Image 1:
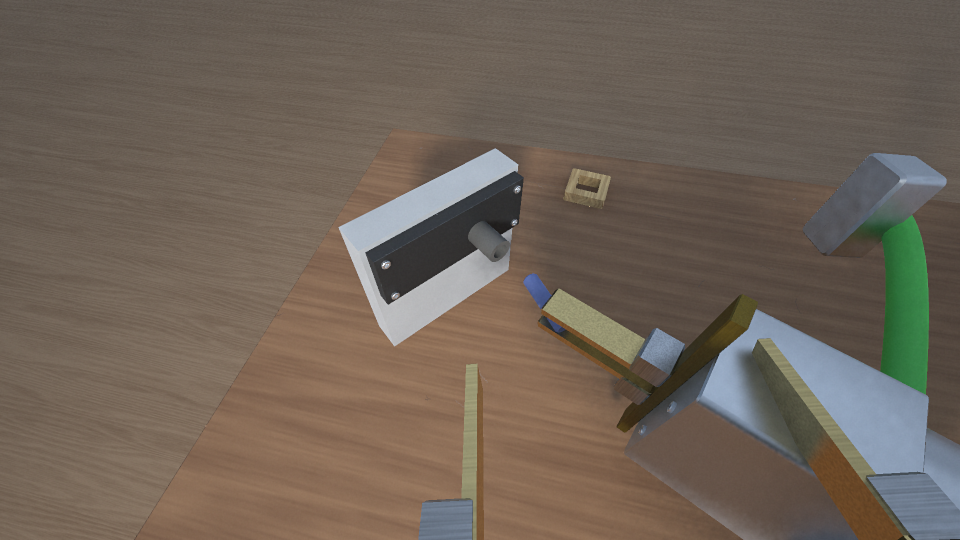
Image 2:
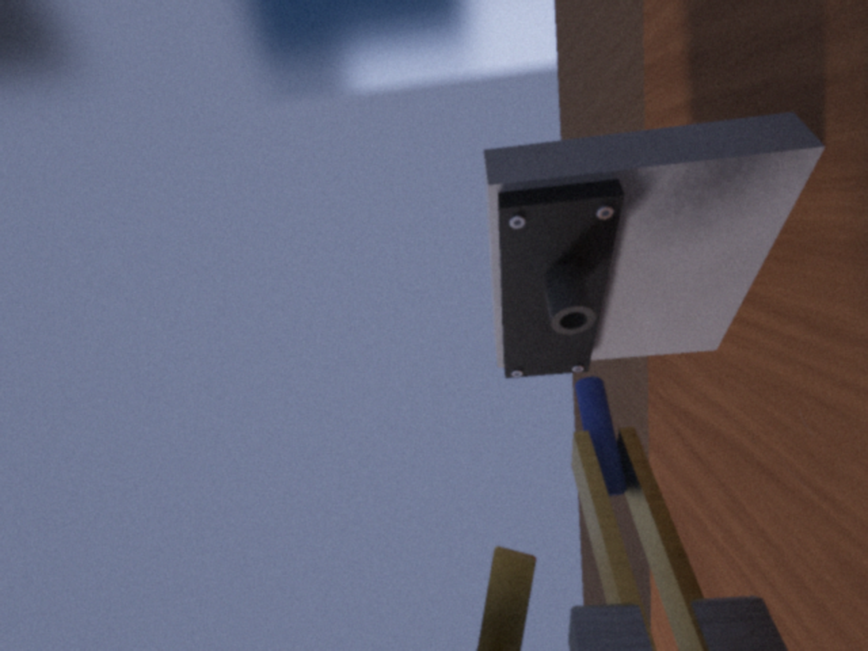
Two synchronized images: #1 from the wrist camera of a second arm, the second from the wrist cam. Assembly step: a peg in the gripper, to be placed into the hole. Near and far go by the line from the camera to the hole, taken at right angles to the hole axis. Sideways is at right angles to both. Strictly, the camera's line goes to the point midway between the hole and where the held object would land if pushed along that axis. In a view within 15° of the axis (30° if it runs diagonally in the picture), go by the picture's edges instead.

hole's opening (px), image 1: [500, 251]
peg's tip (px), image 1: [529, 277]
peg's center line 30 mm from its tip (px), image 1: [559, 321]
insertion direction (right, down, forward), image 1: [-0.63, -0.61, 0.47]
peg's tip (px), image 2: [588, 380]
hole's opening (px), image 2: [573, 320]
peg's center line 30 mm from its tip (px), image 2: [608, 478]
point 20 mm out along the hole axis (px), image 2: [585, 369]
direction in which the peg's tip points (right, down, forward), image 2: [-0.06, -0.90, 0.43]
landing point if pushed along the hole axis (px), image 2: [573, 320]
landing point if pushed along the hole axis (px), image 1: [500, 251]
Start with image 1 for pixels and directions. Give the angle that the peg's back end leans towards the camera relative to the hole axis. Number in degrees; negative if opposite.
6
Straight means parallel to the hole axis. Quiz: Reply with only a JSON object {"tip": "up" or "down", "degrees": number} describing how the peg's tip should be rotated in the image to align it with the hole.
{"tip": "down", "degrees": 12}
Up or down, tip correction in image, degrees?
Down 12°
